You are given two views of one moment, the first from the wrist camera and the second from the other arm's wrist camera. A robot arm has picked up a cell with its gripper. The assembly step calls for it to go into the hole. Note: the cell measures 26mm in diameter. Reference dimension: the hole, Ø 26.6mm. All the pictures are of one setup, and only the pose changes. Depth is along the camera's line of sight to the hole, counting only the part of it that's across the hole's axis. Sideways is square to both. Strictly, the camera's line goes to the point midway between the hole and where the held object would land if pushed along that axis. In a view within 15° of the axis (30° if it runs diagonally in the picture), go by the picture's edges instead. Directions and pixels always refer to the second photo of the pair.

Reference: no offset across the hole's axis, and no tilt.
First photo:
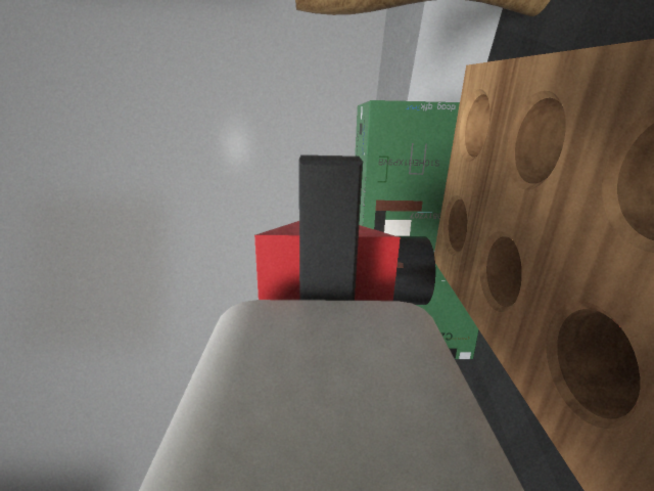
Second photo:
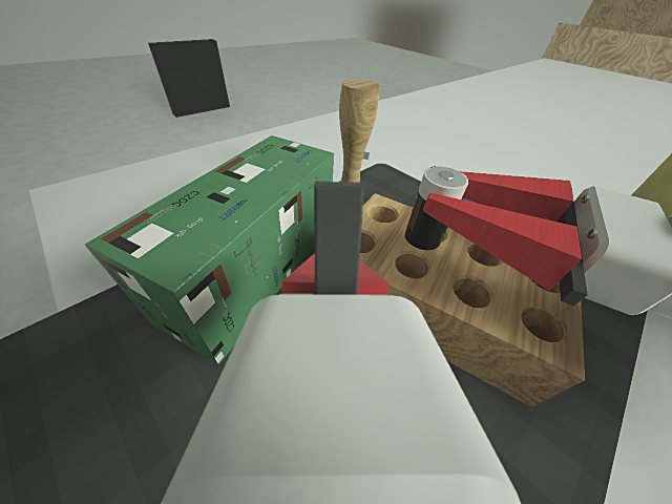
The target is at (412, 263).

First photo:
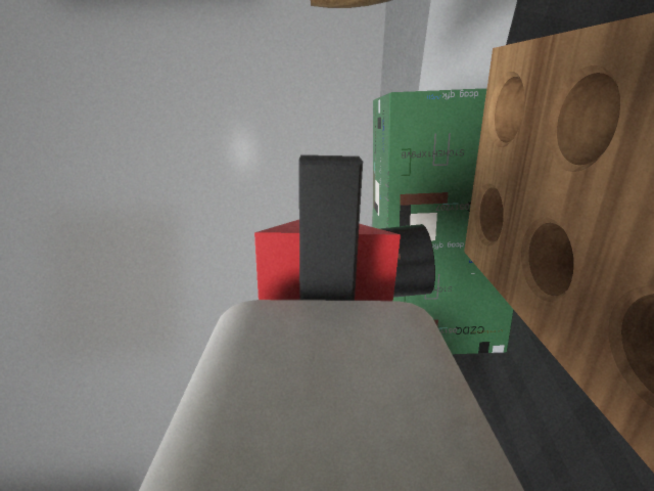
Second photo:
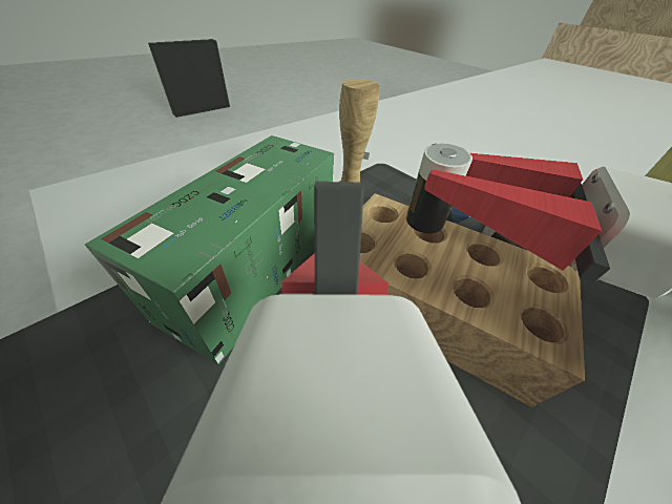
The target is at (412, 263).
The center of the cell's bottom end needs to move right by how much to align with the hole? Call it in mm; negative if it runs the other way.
+3
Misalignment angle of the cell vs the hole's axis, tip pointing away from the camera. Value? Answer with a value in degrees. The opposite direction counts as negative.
+4
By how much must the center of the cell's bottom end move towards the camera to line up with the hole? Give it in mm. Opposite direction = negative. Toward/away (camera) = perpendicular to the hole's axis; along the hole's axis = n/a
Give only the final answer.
+1
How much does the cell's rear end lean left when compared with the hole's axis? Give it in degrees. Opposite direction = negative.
+1

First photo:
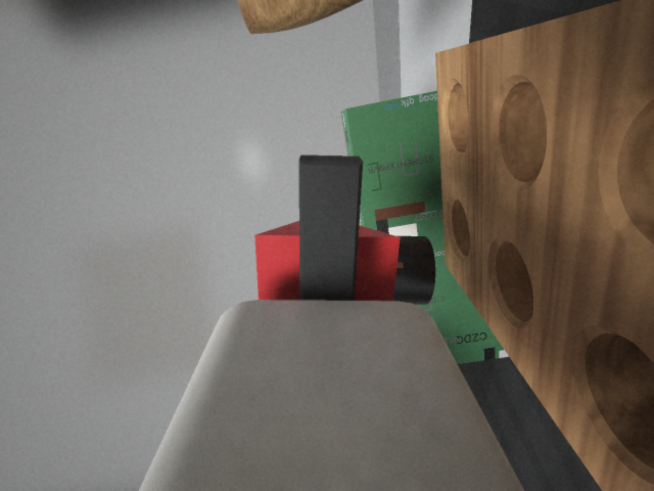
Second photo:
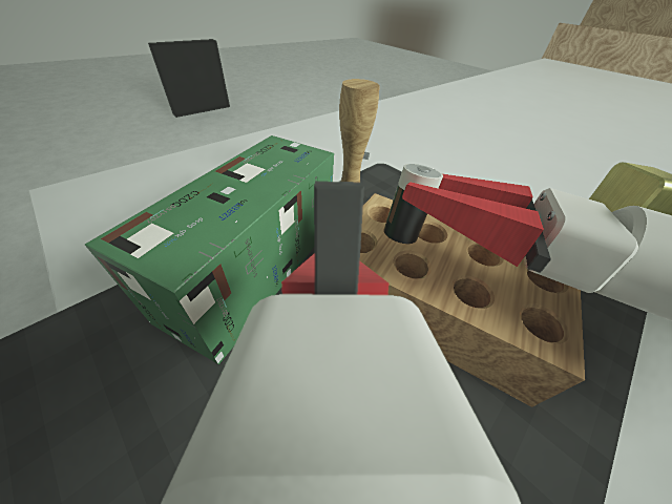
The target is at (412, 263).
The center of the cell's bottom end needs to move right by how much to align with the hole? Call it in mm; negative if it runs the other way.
+16
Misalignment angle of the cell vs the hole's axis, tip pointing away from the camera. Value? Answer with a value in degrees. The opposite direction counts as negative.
-12
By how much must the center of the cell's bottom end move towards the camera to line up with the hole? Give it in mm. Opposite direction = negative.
+2
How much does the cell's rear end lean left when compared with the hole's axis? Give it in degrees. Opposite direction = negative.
-2

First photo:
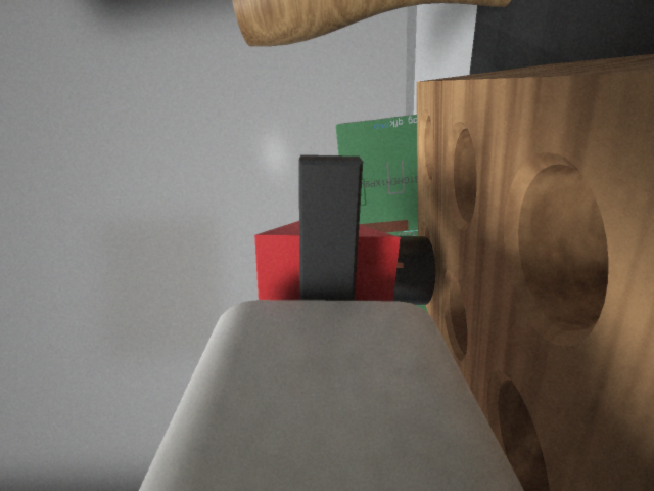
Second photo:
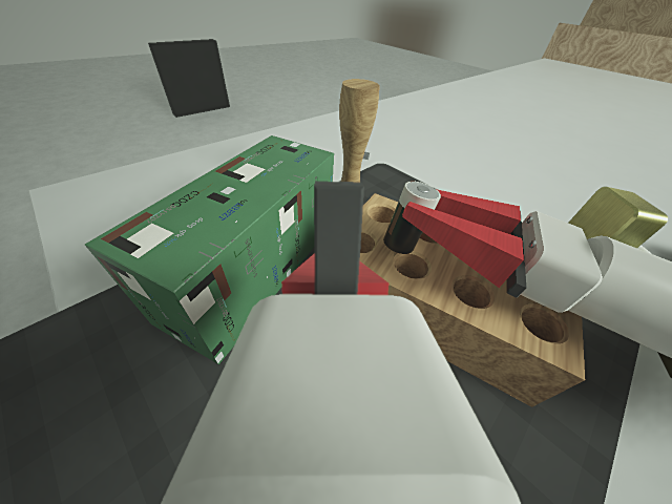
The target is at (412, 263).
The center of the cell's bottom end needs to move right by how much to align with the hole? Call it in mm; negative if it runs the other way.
+16
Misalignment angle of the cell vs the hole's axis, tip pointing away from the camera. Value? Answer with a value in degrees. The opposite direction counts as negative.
-8
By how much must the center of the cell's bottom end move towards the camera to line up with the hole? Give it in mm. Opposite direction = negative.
+11
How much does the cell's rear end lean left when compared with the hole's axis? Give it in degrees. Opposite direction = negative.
-6

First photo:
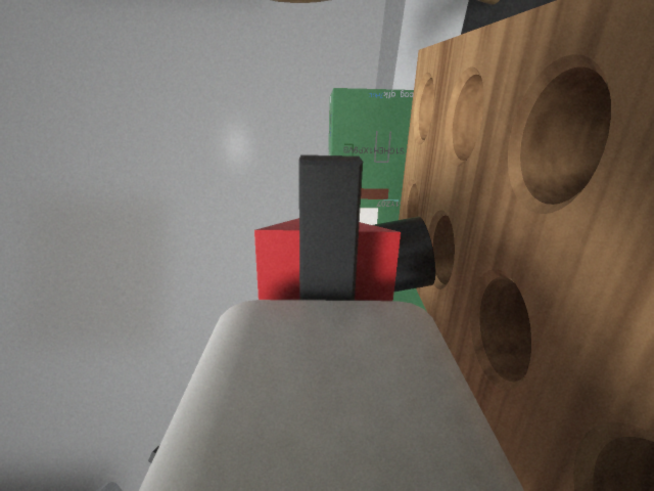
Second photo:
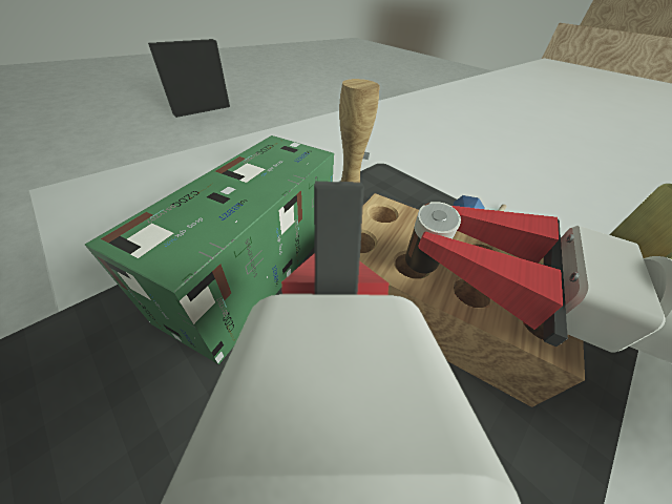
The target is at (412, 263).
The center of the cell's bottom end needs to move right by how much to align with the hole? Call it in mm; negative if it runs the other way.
-5
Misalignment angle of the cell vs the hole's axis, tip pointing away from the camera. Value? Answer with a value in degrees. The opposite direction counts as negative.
+12
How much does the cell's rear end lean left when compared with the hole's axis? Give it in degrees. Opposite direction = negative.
+1
